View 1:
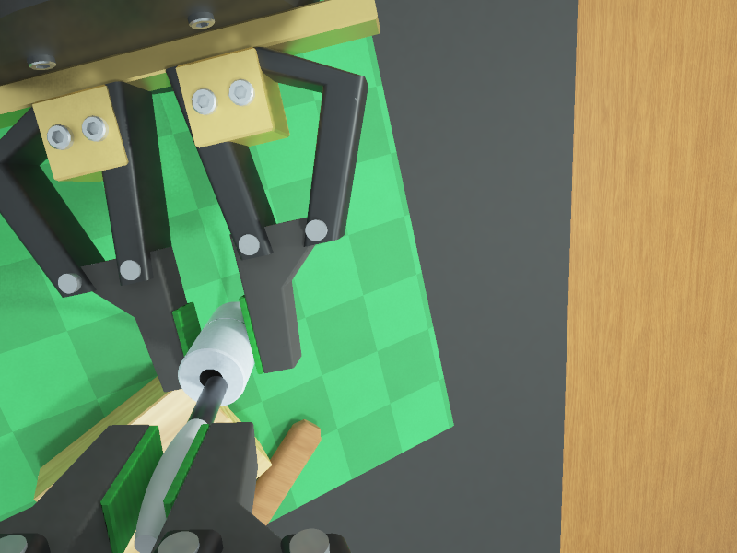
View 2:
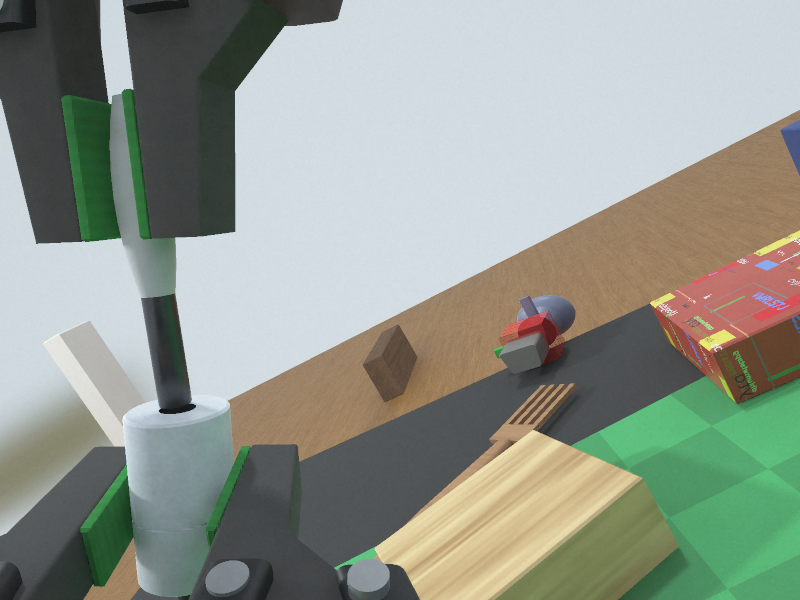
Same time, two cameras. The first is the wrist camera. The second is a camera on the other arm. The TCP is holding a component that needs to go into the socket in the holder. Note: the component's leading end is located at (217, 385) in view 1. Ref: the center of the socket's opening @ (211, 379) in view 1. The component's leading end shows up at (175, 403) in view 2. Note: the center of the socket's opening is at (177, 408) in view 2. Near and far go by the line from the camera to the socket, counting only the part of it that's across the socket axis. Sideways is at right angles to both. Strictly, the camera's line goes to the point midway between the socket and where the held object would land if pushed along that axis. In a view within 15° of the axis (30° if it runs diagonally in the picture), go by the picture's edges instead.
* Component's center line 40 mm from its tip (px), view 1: (155, 524)
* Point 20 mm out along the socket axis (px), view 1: (180, 438)
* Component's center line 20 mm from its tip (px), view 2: (154, 269)
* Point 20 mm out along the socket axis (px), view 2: (166, 271)
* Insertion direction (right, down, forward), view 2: [0.03, 0.99, 0.13]
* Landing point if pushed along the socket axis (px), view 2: (175, 405)
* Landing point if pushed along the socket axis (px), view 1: (217, 384)
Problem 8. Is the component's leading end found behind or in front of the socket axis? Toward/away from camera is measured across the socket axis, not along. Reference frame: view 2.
Behind
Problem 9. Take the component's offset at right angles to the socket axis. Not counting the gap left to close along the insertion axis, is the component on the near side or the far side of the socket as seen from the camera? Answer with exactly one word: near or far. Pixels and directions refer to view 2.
far
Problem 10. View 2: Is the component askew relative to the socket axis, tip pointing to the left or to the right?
Right
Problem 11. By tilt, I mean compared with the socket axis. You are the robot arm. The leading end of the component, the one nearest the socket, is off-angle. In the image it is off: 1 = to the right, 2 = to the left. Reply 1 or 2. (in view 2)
1
